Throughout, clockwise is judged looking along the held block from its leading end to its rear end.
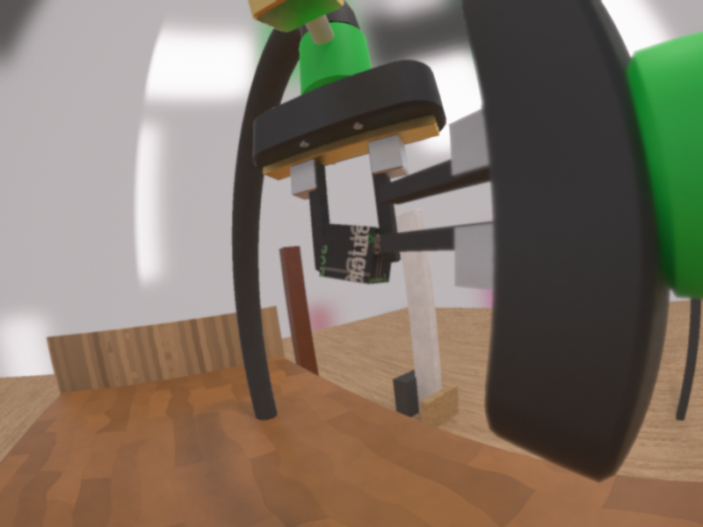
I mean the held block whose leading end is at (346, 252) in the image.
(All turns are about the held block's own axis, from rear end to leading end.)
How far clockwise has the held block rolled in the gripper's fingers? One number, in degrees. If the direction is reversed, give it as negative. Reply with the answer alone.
14
